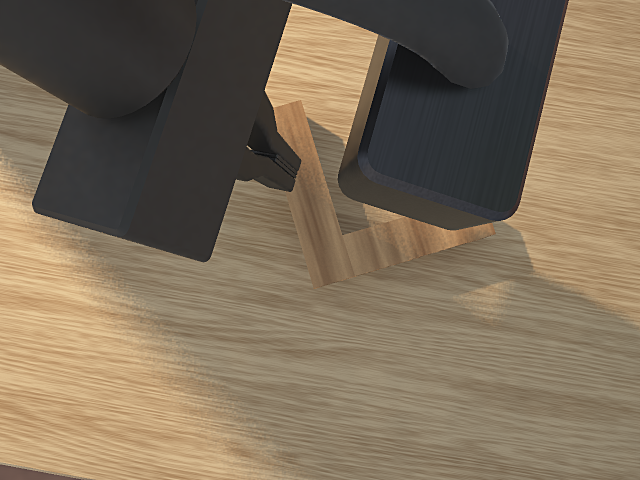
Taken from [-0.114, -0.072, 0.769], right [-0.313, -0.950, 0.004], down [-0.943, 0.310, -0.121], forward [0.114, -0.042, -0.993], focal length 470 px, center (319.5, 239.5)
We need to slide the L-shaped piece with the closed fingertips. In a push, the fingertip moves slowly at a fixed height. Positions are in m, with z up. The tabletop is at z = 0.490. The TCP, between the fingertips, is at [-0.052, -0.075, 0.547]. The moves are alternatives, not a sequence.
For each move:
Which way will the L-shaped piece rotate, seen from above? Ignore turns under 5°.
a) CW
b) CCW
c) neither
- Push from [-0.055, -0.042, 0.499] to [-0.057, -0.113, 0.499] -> a
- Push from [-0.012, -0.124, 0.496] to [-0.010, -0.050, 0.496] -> b
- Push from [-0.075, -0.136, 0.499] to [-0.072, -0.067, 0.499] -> c
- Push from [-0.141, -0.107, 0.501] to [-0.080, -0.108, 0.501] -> c
